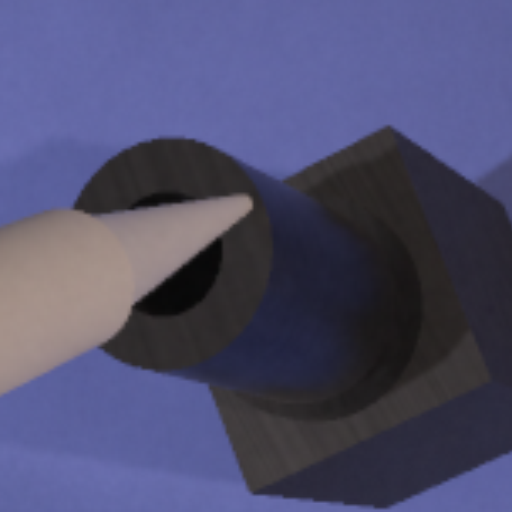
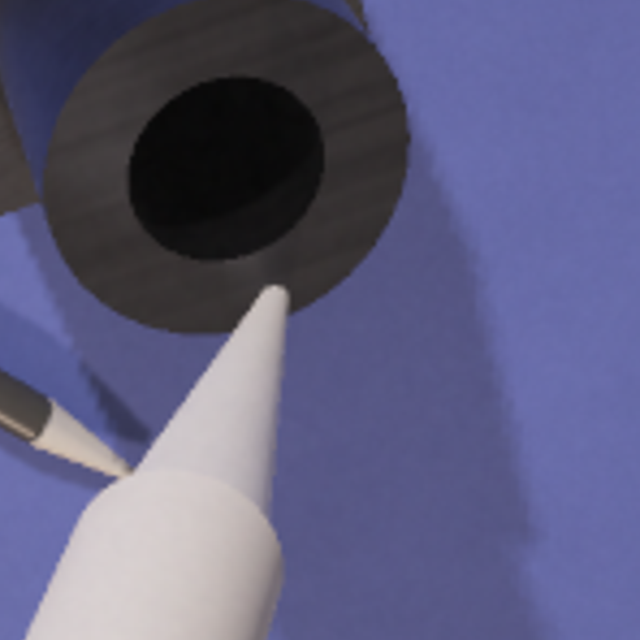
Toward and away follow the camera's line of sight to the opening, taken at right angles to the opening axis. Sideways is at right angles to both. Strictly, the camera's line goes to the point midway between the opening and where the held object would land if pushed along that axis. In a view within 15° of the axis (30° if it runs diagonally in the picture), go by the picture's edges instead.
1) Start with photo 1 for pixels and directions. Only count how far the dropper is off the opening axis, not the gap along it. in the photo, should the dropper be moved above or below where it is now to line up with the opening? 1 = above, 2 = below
2
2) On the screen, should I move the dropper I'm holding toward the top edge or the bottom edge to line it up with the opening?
bottom
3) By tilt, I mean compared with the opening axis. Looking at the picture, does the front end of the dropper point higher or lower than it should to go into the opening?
higher
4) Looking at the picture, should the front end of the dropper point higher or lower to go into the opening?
lower
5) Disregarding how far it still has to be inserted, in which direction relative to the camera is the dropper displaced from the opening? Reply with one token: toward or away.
toward
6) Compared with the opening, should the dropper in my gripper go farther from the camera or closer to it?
It should go farther from the camera.
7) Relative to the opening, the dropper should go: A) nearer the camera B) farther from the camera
B
